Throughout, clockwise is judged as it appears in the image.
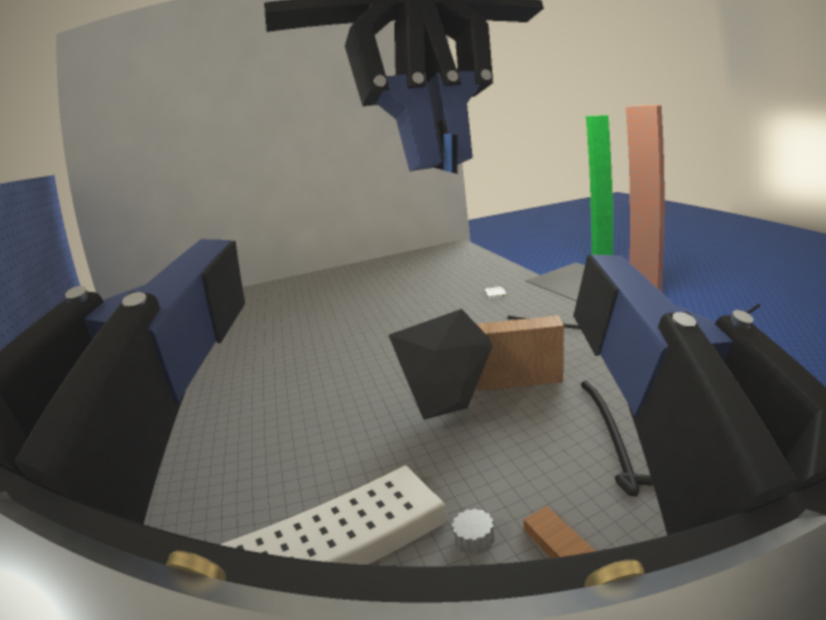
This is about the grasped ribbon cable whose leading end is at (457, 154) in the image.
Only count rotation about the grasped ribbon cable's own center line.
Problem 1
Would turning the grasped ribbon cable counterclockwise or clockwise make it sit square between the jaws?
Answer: Counterclockwise

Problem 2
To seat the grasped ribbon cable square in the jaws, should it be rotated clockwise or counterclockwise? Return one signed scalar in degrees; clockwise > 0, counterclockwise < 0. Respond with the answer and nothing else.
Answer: -4
